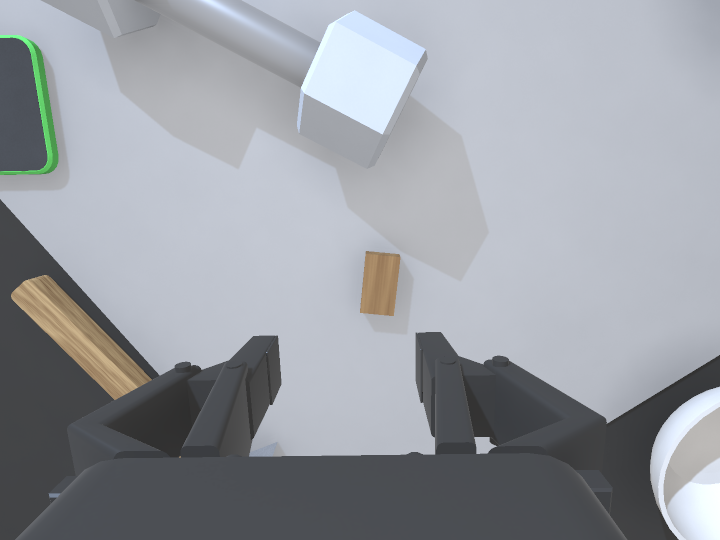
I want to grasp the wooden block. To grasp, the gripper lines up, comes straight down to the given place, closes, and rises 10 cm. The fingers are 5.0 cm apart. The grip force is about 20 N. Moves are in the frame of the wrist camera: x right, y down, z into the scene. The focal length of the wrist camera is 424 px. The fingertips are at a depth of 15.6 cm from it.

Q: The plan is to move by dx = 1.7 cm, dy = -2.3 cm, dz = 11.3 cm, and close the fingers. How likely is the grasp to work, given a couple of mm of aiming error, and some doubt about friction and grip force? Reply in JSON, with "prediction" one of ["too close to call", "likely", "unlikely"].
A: {"prediction": "likely"}

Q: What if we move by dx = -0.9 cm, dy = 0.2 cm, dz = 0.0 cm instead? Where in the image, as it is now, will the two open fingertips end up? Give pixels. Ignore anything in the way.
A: [256, 366] and [391, 363]

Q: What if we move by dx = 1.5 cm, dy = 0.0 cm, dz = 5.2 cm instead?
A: [331, 337] and [432, 335]

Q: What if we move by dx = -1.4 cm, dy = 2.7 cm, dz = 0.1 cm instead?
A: [242, 431] and [376, 429]

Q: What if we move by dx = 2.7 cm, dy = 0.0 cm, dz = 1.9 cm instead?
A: [354, 350] and [476, 347]
